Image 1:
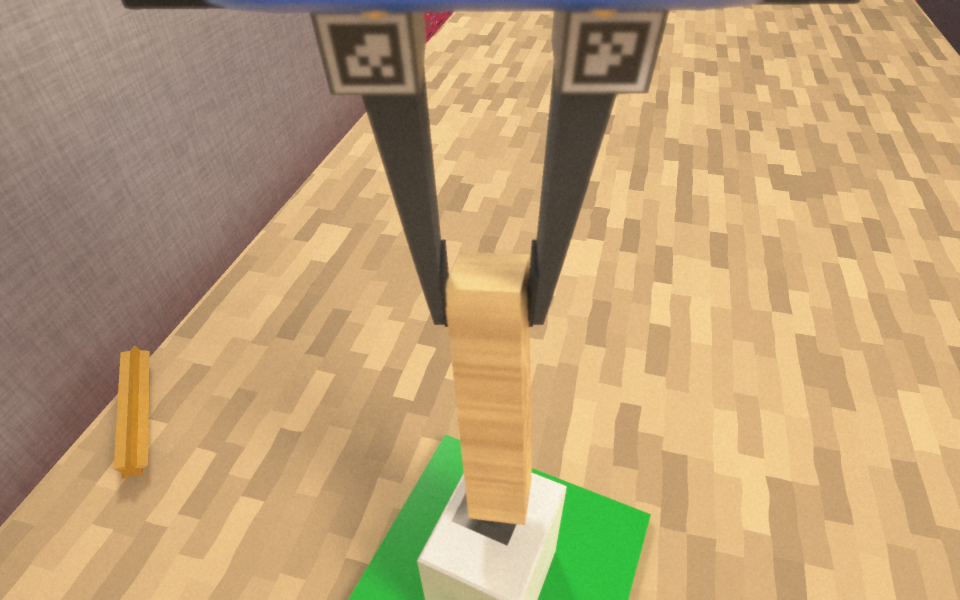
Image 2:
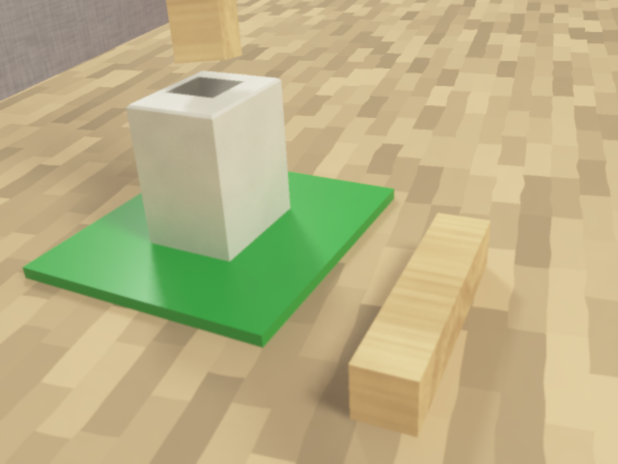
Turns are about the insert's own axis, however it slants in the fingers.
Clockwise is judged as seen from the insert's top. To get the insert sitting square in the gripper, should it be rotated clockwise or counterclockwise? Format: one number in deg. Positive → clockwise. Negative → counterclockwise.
-10

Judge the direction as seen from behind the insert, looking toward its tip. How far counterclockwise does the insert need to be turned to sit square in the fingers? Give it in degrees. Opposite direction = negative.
10
